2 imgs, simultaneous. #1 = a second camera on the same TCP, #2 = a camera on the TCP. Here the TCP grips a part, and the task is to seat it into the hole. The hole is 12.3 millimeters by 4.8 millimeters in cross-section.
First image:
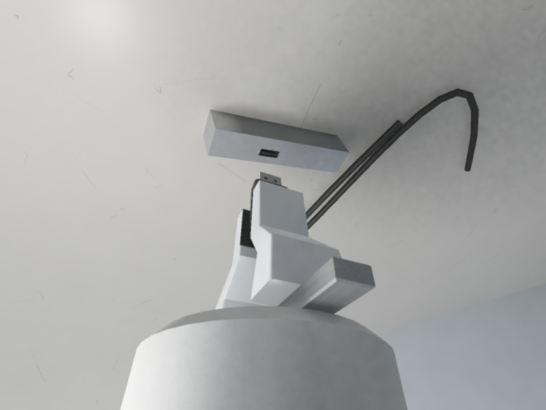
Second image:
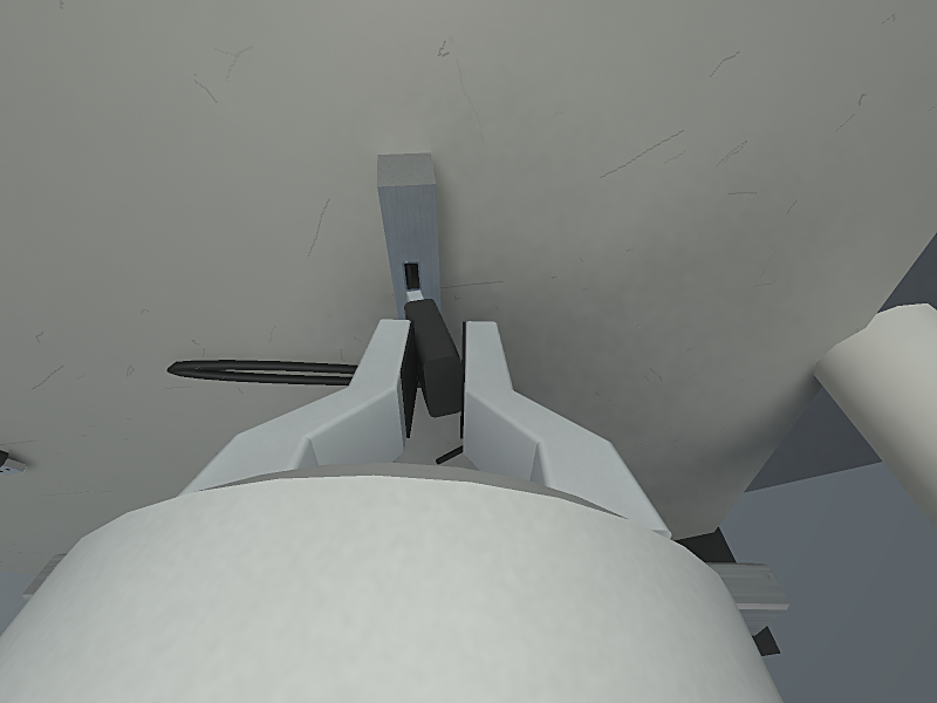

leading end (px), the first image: [269, 177]
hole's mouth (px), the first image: [269, 153]
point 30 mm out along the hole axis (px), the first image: [284, 187]
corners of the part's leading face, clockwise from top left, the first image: [259, 171], [281, 177], [278, 184], [257, 178]
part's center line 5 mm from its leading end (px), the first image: [269, 182]
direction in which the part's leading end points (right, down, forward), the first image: [-0.03, -0.56, 0.83]
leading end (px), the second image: [415, 308]
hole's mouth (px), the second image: [412, 276]
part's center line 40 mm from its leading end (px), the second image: [442, 382]
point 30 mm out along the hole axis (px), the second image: [416, 338]
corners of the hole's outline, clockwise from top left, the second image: [403, 263], [417, 262], [420, 288], [407, 289]
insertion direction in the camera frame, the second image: [-0.13, -0.78, 0.61]
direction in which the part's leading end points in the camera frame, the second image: [-0.27, -0.53, 0.81]
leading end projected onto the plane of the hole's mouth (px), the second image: [412, 259]
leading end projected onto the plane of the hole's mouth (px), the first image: [258, 150]

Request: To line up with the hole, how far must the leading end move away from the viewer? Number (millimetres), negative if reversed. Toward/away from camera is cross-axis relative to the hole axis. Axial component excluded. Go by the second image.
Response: 7.5

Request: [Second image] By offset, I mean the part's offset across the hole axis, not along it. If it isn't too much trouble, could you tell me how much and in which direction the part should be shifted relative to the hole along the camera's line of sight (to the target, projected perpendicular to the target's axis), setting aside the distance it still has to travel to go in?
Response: 7.5 mm away from the camera

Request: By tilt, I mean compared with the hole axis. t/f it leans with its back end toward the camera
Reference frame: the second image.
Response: true

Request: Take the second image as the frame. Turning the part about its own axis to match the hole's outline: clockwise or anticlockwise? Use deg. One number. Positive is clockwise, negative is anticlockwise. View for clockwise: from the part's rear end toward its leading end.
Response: 0

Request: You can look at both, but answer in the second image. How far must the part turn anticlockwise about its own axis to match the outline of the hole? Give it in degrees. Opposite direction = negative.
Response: 0

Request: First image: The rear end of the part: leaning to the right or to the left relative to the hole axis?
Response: left

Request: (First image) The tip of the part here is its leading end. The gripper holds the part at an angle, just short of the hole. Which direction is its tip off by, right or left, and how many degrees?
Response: Right, 9 degrees
